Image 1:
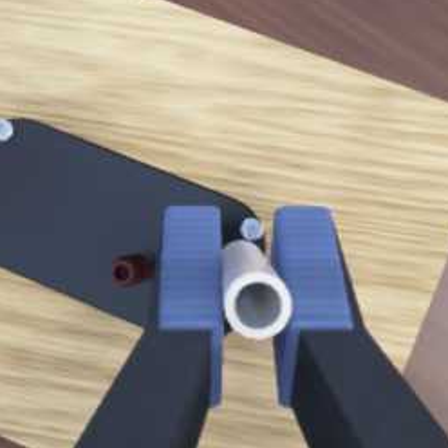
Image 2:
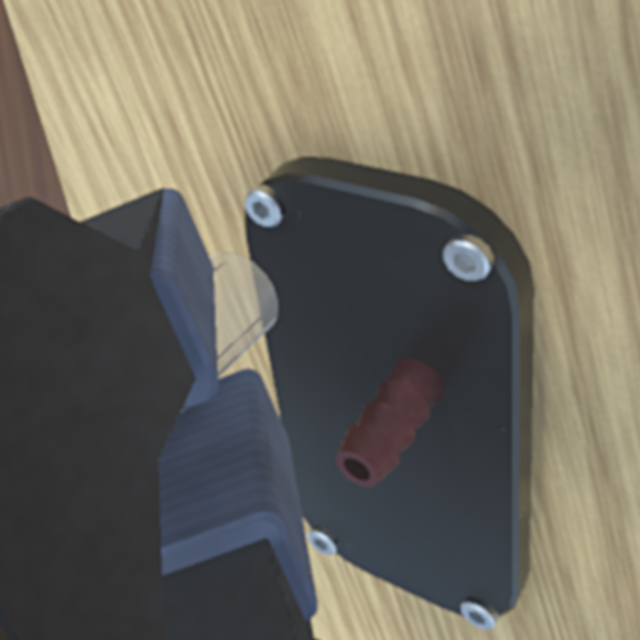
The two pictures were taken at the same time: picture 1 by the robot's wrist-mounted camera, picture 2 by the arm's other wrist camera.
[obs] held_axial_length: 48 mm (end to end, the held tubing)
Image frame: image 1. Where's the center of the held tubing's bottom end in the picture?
(240, 263)

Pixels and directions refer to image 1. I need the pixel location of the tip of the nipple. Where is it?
(121, 272)

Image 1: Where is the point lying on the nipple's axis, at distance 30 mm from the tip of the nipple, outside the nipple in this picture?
(86, 283)

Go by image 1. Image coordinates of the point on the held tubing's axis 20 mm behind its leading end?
(246, 278)

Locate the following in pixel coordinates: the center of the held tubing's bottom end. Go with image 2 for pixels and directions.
(239, 291)

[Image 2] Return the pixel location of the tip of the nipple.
(356, 469)

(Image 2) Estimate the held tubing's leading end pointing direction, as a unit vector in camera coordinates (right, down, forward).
[0.57, -0.44, 0.69]

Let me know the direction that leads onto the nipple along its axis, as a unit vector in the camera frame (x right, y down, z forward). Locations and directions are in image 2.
[0.58, -0.56, 0.59]

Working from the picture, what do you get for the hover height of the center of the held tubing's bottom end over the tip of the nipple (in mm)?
0.8

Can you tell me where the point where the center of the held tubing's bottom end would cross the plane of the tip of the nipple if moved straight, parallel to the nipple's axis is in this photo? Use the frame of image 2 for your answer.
(243, 287)

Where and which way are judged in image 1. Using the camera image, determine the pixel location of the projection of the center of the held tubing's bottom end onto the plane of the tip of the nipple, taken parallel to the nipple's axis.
(241, 263)

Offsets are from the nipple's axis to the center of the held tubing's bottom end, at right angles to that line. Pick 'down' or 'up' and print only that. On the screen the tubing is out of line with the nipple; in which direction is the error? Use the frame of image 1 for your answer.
up

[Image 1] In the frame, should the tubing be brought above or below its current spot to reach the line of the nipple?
Below

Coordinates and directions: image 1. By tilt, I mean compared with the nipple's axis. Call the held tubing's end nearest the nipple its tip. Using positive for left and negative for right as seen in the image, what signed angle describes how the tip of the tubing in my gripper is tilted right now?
7°

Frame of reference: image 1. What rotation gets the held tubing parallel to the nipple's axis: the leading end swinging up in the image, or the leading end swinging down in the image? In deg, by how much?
5° down

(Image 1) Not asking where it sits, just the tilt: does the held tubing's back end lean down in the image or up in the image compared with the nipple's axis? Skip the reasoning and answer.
Down

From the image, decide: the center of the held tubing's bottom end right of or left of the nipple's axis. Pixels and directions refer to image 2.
Left

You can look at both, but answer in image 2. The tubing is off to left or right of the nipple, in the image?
Left
